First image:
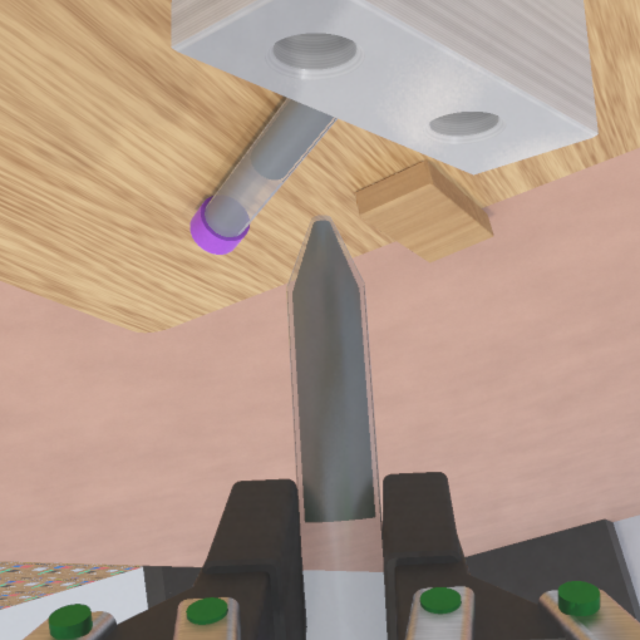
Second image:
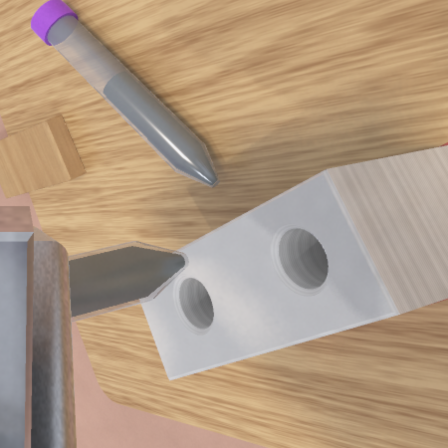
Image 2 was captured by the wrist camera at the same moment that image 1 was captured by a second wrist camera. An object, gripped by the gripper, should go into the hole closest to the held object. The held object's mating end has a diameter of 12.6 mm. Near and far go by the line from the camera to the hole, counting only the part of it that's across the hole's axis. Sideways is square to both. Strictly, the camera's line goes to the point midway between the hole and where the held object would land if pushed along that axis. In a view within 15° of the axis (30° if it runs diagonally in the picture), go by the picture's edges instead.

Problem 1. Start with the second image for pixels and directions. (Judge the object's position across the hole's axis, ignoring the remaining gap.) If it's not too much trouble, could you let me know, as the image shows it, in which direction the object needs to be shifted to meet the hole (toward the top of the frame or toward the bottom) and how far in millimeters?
Toward the bottom of the frame, 6 mm
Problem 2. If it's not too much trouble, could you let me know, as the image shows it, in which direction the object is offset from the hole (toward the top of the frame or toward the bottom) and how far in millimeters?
Toward the top of the frame, 6 mm
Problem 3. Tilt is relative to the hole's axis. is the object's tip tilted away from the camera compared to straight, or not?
no
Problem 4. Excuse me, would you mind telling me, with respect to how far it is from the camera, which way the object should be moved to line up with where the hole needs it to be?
Nearer the camera
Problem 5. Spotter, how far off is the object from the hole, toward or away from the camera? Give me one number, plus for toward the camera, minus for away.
-8 mm
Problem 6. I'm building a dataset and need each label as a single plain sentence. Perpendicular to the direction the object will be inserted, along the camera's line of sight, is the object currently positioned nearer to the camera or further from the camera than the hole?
It is positioned further from the camera.
